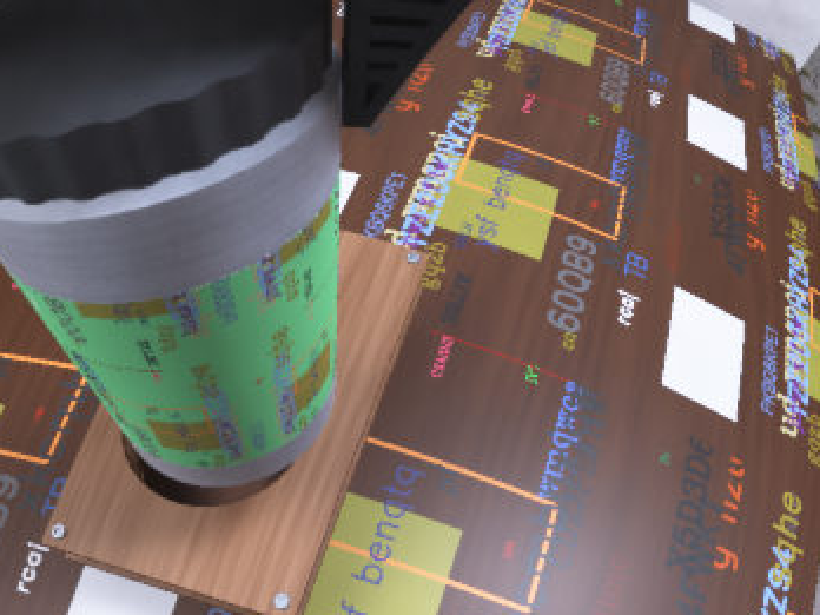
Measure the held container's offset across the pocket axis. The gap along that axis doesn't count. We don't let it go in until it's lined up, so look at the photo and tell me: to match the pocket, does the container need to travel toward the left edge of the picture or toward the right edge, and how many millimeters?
Toward the left edge, 6.7 mm
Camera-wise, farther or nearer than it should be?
Nearer
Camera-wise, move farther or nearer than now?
Farther
